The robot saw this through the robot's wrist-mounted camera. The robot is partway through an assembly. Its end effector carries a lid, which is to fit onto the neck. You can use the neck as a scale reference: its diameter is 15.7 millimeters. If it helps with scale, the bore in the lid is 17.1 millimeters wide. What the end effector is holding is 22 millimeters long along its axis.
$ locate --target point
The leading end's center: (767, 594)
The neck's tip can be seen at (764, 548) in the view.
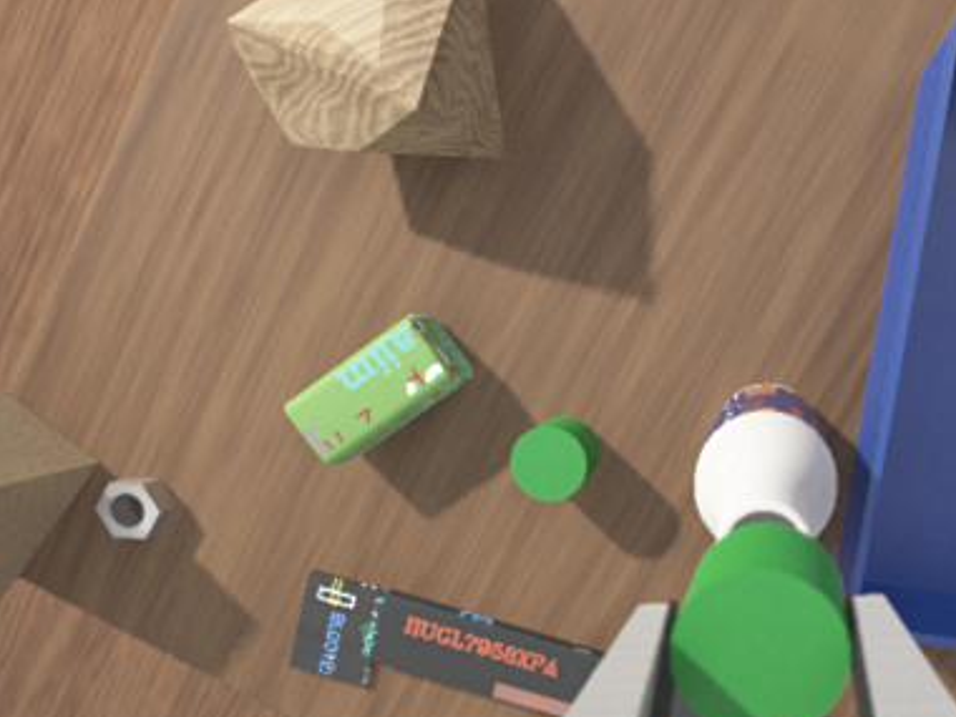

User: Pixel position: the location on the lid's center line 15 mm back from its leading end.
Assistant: (762, 634)
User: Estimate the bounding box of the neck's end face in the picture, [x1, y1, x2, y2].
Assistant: [715, 501, 812, 595]
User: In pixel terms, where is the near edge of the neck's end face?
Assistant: (765, 501)
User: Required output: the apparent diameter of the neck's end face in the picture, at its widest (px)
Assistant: 97
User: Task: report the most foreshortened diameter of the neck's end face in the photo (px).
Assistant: 93
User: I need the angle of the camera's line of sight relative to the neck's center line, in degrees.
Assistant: 15.3
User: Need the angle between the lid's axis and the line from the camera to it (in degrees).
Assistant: 18.4
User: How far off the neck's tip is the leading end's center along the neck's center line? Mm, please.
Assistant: 24 mm
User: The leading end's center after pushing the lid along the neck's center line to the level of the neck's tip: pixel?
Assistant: (768, 549)
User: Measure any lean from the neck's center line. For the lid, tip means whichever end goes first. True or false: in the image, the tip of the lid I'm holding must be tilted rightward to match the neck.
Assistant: False
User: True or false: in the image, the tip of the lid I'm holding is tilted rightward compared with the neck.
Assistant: True
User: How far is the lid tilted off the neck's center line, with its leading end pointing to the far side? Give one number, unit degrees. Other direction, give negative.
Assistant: -0.2
